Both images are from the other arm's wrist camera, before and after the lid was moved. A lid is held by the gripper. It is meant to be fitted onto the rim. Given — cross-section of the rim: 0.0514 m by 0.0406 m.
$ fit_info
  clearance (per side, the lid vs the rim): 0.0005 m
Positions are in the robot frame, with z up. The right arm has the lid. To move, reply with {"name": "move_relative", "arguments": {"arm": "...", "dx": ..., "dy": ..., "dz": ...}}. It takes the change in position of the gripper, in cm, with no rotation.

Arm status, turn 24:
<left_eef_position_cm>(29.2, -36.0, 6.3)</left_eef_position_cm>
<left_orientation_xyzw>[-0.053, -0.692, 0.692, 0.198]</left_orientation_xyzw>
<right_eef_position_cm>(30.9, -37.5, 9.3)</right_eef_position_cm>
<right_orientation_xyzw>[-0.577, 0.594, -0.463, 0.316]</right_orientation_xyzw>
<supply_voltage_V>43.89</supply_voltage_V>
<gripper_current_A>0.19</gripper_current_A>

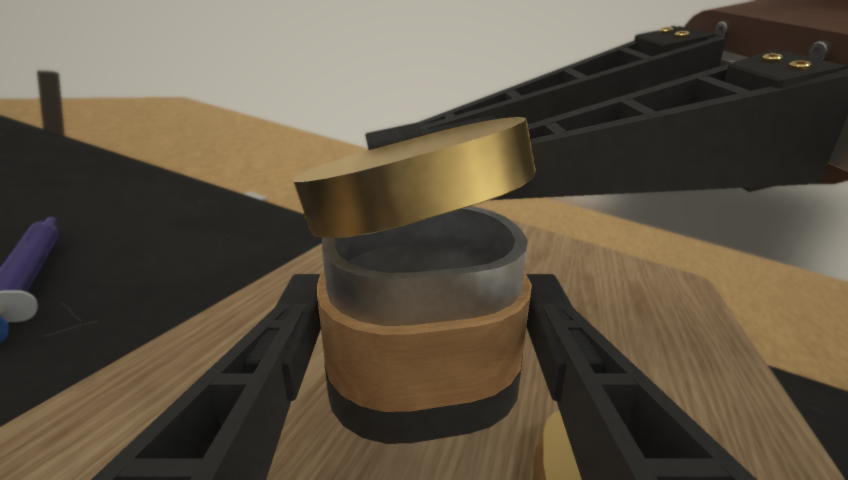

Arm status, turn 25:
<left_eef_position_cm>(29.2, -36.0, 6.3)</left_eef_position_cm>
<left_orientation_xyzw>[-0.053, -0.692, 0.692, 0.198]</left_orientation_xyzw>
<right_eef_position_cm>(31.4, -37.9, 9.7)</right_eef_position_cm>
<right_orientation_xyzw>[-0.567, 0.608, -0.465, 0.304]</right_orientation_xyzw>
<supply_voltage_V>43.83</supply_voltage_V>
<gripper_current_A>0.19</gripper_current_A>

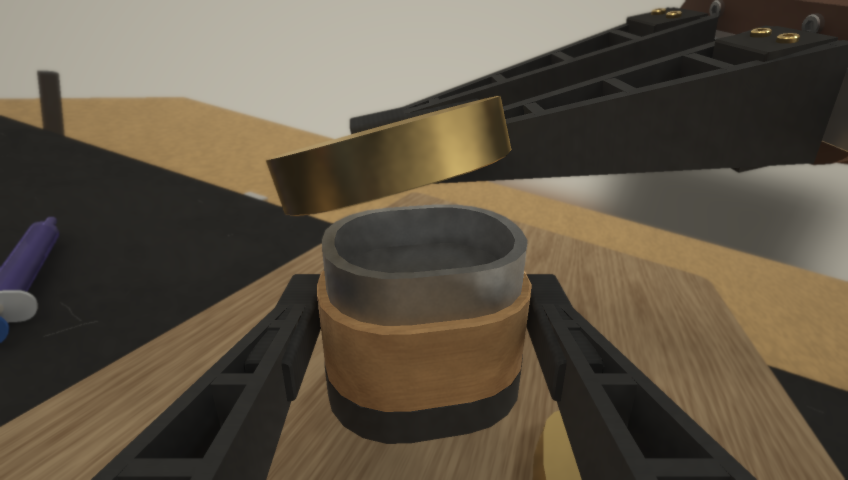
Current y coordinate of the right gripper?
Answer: -37.9 cm

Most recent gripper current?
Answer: 0.19 A
